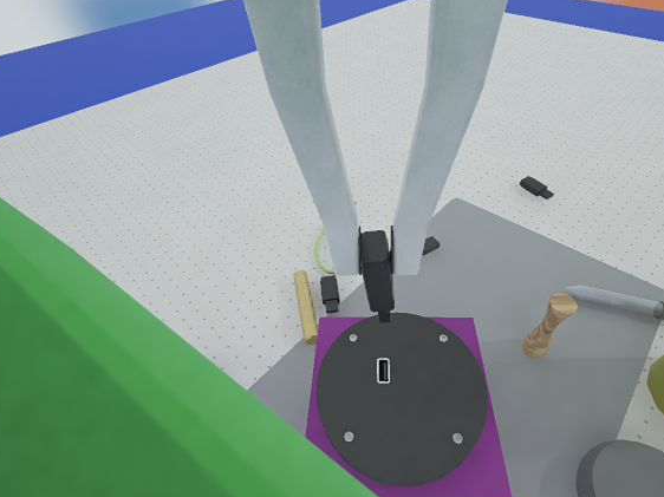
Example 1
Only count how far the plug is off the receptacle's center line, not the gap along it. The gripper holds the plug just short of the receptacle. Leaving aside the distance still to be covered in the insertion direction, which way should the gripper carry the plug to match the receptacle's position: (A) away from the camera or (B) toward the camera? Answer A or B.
B
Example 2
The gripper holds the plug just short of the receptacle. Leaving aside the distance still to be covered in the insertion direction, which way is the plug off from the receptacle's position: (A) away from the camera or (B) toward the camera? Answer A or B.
A
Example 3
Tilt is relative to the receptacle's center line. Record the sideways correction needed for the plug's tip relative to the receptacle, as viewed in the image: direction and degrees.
Left, 6°
